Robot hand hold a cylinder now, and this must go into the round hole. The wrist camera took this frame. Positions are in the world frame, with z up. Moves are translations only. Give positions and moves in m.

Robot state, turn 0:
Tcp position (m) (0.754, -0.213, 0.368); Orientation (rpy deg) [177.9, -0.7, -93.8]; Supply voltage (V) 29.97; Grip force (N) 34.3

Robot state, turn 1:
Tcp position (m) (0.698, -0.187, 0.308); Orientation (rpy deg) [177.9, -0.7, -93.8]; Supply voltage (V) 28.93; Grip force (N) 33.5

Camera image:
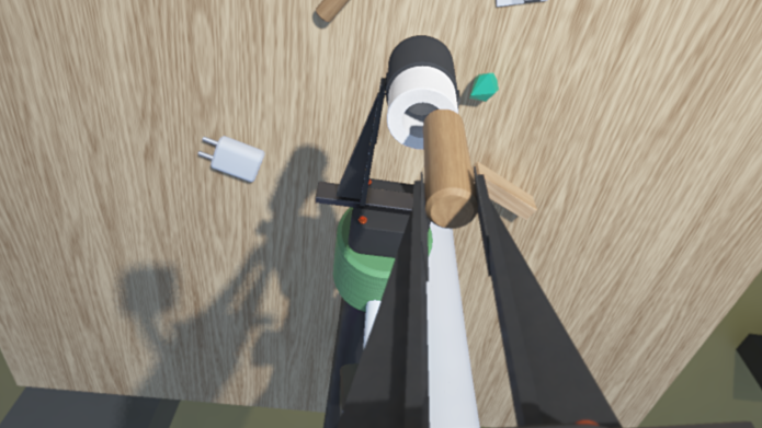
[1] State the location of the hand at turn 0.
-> (0.754, -0.213, 0.368)

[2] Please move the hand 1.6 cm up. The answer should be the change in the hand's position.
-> (0.000, 0.000, 0.016)
